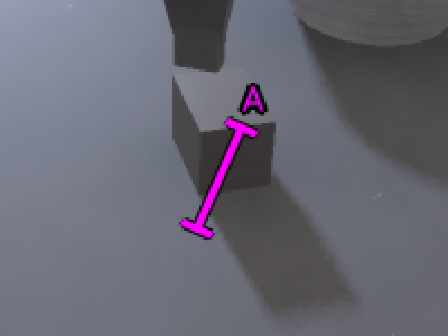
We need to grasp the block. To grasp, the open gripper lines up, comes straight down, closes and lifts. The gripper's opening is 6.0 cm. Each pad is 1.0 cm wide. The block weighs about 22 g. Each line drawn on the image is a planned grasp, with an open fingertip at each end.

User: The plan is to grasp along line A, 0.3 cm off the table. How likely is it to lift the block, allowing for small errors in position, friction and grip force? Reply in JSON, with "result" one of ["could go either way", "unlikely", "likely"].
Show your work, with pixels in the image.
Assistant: Open fingertips: [197, 228] and [241, 127]
Way in: a finger hits the block at [229, 71].
Answer: {"result": "unlikely"}
